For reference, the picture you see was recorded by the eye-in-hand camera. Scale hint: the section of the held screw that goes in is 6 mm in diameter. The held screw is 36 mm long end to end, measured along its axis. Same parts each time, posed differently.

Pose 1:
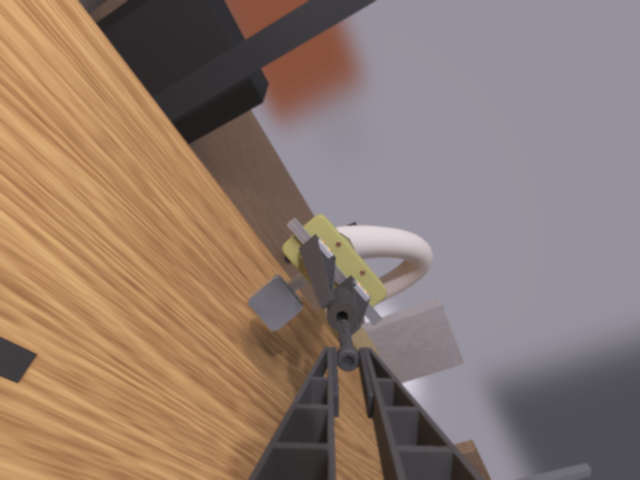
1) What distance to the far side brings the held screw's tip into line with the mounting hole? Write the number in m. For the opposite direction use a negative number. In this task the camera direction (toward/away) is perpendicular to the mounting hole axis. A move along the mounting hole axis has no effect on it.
0.0013
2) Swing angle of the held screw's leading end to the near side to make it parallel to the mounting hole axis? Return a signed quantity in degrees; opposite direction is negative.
0
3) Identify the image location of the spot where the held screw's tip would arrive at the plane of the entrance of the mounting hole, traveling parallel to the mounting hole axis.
(342, 314)

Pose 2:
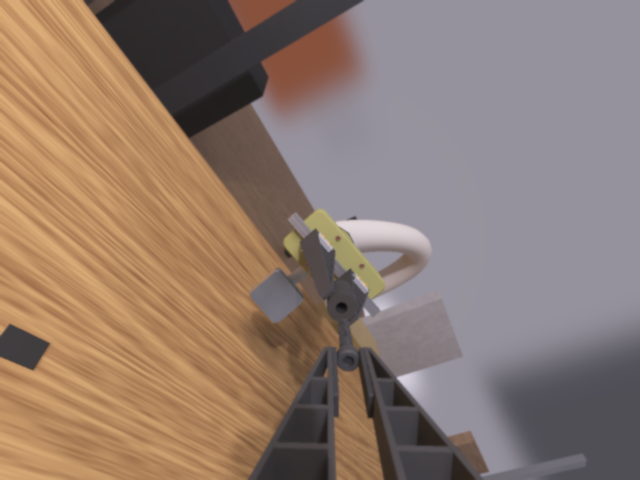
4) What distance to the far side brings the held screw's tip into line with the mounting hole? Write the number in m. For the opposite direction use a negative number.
0.0000
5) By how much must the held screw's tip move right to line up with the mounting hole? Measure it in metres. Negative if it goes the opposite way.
0.0000
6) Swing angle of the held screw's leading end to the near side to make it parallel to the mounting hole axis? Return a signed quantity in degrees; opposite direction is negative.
0
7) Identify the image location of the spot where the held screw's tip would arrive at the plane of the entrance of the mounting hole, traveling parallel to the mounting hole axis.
(341, 307)

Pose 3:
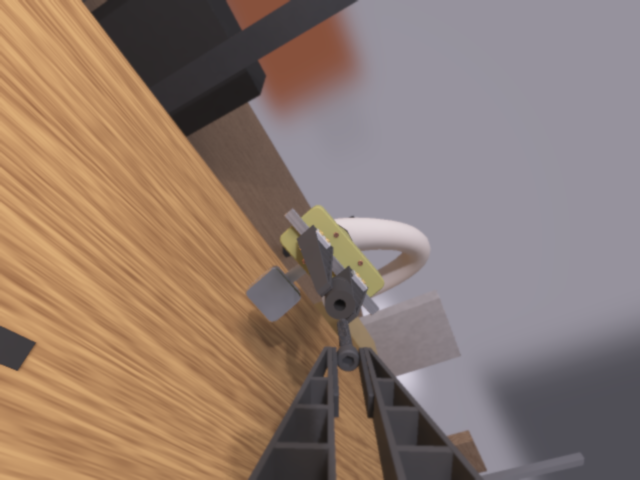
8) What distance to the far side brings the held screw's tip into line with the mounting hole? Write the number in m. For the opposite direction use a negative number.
-0.0040
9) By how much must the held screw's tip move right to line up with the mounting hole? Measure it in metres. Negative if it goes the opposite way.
-0.0002
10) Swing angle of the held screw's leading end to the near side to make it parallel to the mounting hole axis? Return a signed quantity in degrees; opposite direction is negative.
0
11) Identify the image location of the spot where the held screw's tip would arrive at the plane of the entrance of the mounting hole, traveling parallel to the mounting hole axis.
(341, 311)
